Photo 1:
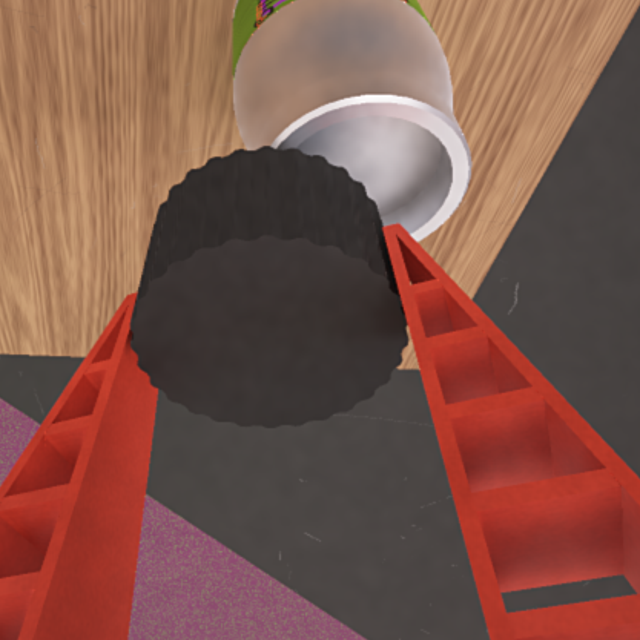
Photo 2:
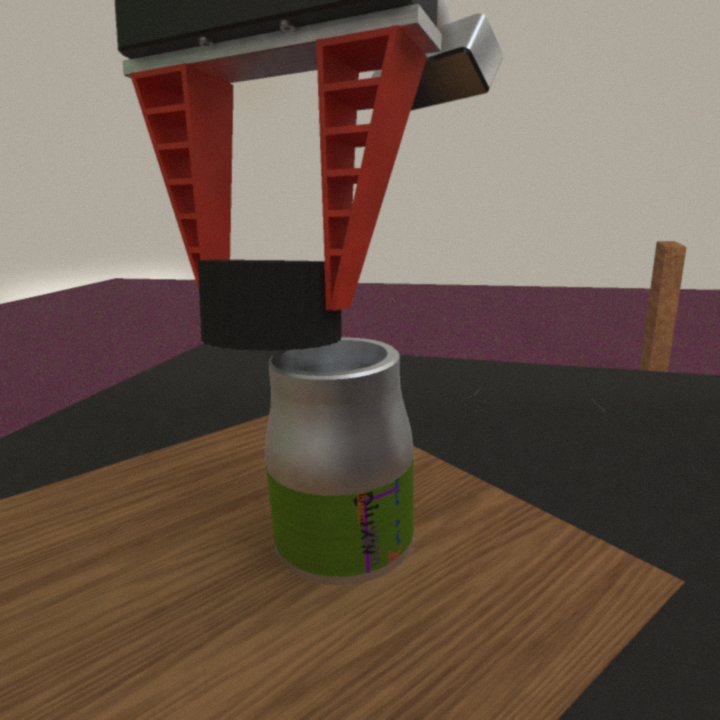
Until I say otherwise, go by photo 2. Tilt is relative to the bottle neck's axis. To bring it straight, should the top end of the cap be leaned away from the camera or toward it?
Lean it 6.2 degrees toward the camera.
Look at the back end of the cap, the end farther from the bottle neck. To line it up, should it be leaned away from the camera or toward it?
Toward it
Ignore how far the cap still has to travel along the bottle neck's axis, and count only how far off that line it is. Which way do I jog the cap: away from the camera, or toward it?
toward
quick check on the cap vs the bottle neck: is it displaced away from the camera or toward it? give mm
away from the camera, 10 mm
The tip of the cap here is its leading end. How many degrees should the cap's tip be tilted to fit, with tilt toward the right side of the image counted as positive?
4.0°
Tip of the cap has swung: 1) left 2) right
1
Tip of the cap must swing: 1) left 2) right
2
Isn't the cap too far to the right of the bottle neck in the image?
No
